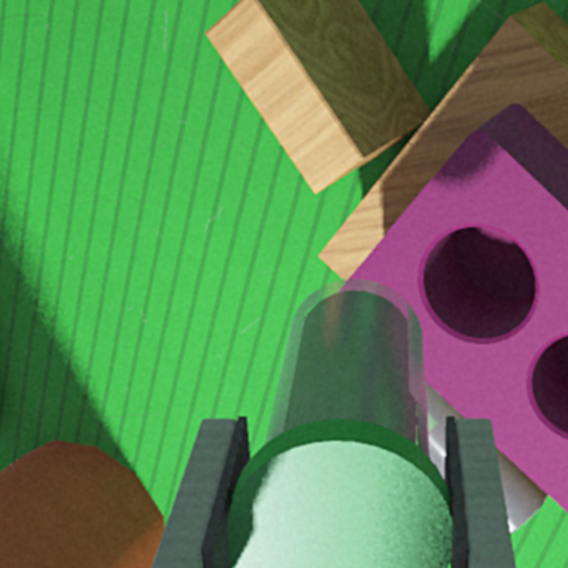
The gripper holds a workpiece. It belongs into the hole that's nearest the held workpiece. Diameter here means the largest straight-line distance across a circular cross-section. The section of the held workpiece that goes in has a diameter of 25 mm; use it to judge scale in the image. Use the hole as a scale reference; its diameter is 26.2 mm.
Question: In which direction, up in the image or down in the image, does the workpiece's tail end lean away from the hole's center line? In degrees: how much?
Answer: Down, 1°
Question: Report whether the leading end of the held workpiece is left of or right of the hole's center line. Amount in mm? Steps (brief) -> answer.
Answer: Tip at (356, 340), hole at (477, 285)
Gap along the axis ≈ 50.2 mm
Pushed straight in, it lands at (436, 260)
Its miss has a component of 41.6 px left
Scale that way ≈ 4.31 px/mm
Offset = 41.6 / 4.31 = 9.7 mm
So: Left, 9.7 mm
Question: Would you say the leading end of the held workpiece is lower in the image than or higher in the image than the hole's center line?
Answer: Higher
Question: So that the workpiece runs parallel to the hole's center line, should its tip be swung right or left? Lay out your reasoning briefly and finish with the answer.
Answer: Tip at (356, 340)
50 mm back along its center line: (345, 478)
If it were straight, that would be at (233, 463)
The difference has a component of 105.1 px right
At about 6.38 px/mm, that's 105.1 / 6.38 = 16.5 mm
Its tail end leans asin(16.5 / 50) = 19° that way, so its tip points left
So: Right
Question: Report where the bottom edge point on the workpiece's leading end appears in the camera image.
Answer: (357, 395)
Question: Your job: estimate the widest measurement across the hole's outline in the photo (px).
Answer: 117 px
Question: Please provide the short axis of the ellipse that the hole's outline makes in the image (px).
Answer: 108 px
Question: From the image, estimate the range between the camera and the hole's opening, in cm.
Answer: 24.3 cm
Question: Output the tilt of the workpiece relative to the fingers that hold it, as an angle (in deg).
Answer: 0°
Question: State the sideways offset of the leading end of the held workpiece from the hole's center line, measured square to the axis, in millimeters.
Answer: 10.7 mm
